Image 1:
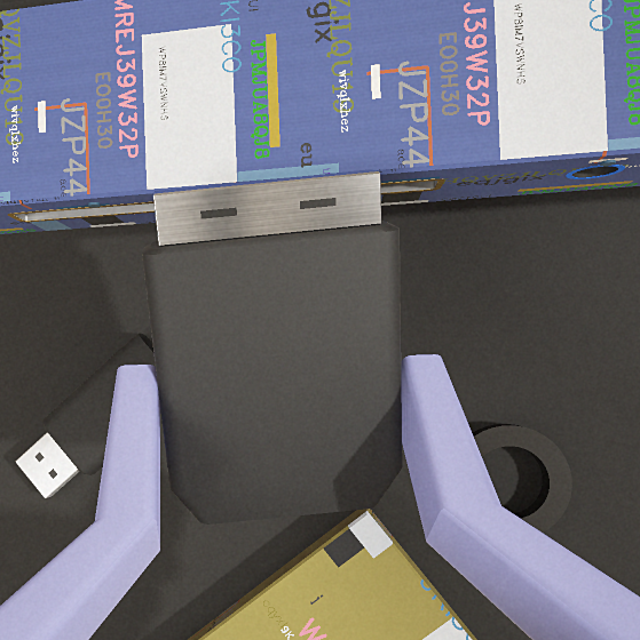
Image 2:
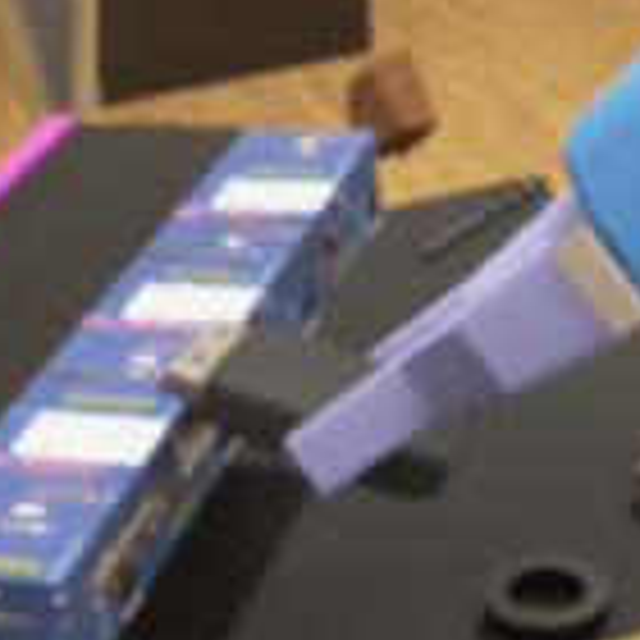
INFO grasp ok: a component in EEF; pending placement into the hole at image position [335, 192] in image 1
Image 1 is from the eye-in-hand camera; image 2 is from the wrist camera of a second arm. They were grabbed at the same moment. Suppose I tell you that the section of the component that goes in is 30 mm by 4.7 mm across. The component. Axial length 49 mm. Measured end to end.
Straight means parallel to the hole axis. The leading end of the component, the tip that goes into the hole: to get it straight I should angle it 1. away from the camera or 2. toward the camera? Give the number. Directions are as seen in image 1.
1

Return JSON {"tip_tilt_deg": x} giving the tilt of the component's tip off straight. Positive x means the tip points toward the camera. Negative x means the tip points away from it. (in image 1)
{"tip_tilt_deg": 19}

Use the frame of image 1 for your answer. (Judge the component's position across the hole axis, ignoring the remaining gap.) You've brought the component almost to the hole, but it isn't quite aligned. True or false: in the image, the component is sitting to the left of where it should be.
True

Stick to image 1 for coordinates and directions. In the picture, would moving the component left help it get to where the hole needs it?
No

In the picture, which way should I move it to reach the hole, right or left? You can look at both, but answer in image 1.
right

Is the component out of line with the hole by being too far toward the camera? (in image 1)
Yes

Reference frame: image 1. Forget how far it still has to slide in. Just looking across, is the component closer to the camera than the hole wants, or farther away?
closer

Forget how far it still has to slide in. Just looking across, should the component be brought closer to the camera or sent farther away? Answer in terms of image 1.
farther away
